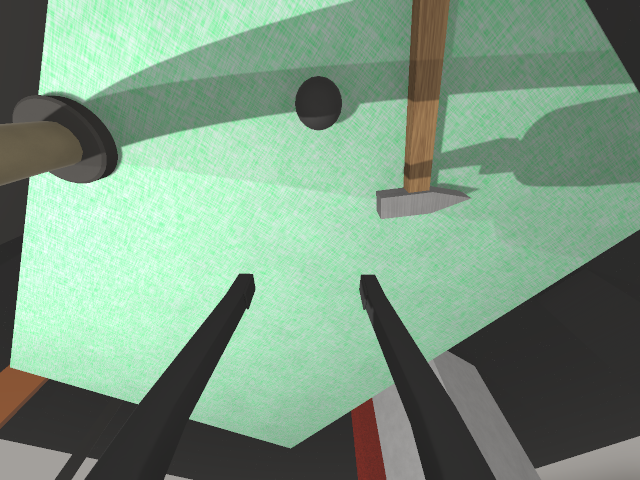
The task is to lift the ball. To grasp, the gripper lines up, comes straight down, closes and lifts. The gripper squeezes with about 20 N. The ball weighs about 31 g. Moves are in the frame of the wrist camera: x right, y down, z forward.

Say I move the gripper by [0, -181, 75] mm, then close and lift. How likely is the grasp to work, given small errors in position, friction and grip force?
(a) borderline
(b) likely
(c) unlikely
c

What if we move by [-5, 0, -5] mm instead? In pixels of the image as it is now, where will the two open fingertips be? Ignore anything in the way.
[242, 283] and [352, 283]

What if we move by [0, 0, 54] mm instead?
[272, 269] and [348, 270]
